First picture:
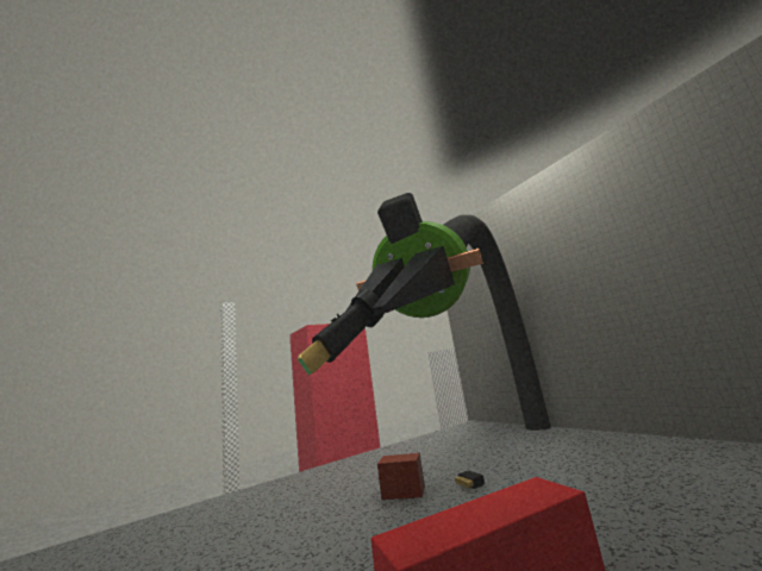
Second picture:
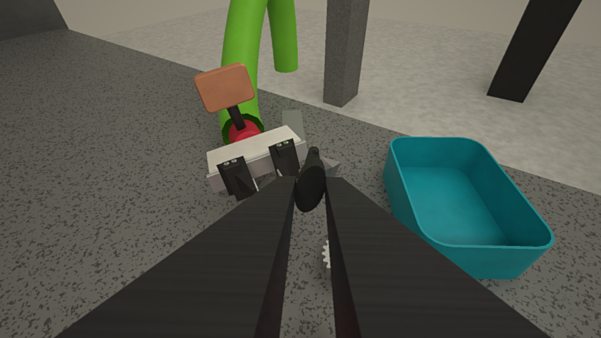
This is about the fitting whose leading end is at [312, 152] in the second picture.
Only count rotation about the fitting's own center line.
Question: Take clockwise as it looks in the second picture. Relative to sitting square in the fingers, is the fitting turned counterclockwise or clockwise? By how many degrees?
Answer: 17° clockwise
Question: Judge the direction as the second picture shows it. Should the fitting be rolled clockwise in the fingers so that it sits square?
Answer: No
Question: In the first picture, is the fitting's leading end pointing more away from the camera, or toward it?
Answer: Toward
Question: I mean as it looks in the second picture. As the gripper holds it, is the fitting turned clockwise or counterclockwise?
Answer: Clockwise
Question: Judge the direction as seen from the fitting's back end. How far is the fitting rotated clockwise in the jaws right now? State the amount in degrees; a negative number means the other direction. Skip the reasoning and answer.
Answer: 17
